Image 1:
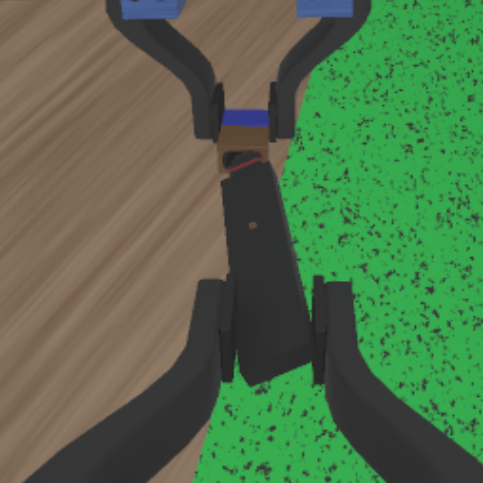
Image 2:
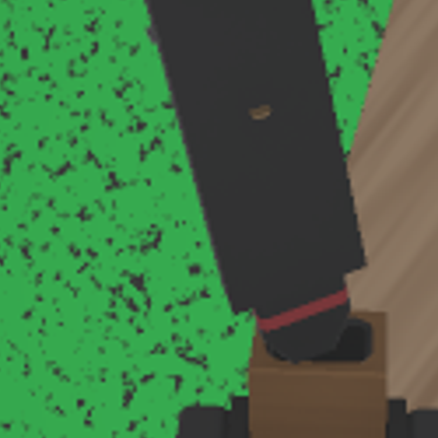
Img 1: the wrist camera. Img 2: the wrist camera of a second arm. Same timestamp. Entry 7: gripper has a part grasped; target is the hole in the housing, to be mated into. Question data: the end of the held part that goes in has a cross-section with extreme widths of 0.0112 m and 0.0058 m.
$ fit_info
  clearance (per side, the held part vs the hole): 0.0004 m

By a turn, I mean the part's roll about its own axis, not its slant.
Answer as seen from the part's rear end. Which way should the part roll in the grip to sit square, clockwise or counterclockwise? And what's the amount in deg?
clockwise, 21.4°

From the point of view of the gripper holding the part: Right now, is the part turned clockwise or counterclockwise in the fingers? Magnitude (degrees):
counterclockwise, 21.4°

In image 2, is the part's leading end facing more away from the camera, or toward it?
away
